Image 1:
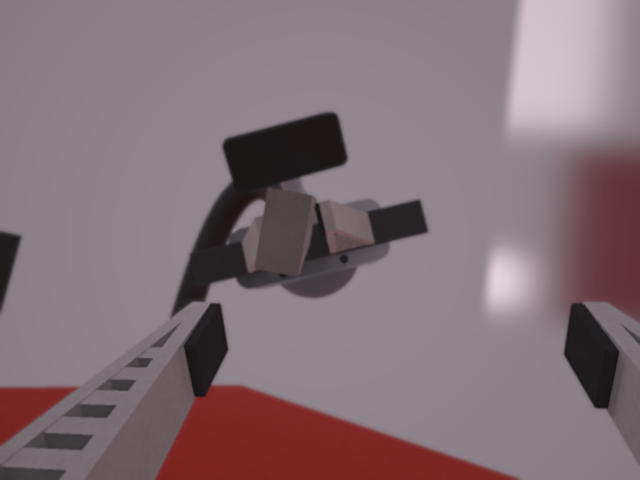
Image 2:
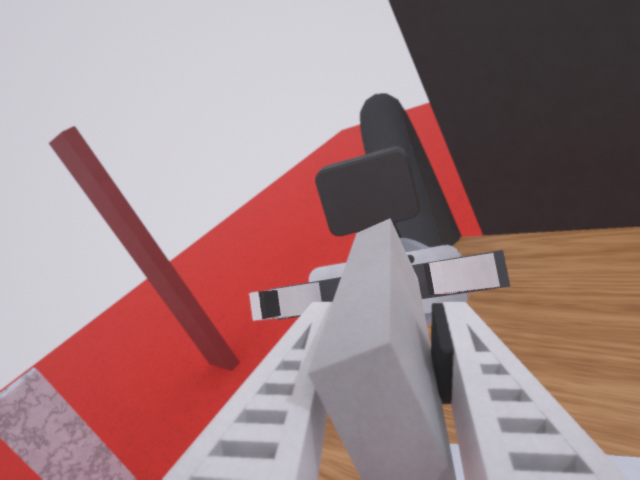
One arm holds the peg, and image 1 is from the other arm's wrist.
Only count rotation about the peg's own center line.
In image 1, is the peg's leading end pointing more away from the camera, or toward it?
toward
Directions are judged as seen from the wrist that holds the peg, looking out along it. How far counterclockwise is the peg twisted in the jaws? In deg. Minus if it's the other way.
23.1
